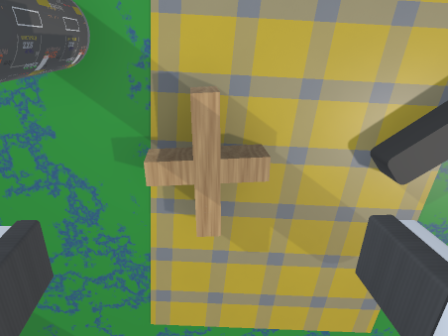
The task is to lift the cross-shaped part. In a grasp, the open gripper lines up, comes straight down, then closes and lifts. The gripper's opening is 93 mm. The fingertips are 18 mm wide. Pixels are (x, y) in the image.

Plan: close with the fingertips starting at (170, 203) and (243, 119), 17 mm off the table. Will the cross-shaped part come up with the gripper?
Yes
